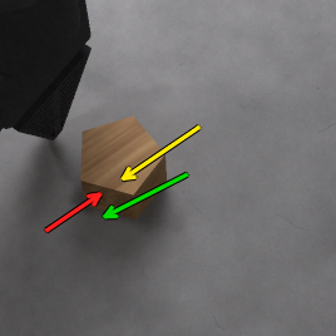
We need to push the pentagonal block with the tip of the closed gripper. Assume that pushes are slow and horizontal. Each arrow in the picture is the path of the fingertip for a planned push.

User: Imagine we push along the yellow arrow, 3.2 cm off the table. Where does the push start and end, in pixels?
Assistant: From (198, 127) to (123, 178)

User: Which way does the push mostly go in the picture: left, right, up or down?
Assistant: left

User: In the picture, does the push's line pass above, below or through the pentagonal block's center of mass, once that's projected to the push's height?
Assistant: Below it

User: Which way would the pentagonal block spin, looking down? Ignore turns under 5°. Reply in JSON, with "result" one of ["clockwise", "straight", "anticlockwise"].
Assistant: {"result": "clockwise"}
